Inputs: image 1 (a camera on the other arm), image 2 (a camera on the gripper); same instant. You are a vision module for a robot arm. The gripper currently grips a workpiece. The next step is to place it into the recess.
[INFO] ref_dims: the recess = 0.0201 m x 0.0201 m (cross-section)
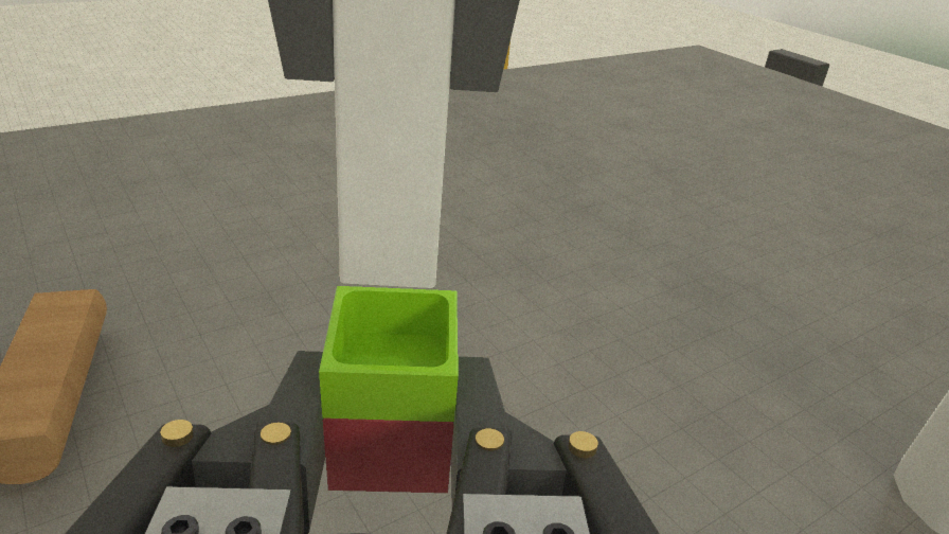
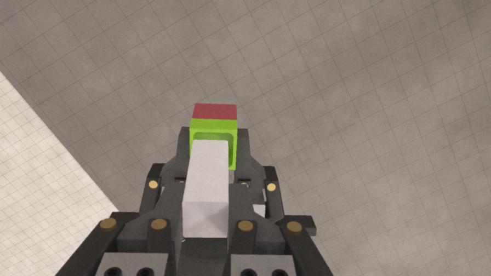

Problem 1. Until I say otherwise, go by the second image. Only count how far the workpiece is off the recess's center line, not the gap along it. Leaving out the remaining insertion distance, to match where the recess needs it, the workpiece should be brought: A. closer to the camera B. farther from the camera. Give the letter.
B
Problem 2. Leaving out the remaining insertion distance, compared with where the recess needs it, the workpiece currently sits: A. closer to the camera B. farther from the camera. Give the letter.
A
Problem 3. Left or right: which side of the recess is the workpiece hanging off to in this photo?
left
